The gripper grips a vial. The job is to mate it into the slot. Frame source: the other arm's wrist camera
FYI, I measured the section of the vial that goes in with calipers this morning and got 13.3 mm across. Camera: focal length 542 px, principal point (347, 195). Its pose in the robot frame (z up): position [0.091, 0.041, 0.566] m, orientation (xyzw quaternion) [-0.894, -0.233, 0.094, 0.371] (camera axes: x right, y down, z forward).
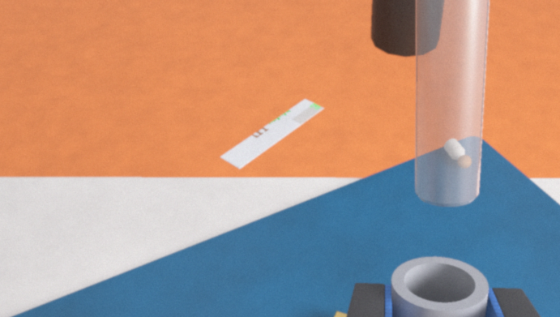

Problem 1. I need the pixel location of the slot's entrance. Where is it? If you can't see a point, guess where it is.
(439, 281)
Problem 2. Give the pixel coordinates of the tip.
(446, 194)
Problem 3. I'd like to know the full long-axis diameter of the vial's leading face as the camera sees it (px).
57
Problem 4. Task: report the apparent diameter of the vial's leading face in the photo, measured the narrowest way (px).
23
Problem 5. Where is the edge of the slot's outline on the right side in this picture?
(475, 285)
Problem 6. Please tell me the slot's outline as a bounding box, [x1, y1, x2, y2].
[404, 263, 475, 302]
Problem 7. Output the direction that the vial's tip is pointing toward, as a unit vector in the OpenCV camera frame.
[0.05, 0.91, 0.41]
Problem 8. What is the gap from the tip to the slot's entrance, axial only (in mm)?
21.8
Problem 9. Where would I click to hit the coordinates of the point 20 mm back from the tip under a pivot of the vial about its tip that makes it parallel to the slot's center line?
(453, 102)
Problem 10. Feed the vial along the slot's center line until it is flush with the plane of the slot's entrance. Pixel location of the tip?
(439, 280)
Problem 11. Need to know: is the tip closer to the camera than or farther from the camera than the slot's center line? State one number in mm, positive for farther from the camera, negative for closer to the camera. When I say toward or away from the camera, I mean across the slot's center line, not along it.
0.3
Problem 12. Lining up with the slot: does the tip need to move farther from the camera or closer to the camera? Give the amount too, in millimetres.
0.3 mm closer
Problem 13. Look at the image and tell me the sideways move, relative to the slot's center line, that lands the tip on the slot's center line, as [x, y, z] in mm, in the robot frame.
[0.0, -0.3, 0.1]
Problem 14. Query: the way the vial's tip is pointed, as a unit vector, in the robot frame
[0.22, -0.29, -0.93]
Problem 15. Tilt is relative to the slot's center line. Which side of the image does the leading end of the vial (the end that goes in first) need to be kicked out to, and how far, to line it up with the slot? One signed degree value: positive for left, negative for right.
2.5°
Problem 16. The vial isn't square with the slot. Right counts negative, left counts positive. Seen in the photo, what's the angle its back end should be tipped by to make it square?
-2.5°
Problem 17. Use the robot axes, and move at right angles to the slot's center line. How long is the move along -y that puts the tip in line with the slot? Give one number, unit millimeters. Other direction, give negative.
0.3
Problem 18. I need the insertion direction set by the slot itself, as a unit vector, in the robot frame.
[0.18, -0.30, -0.94]
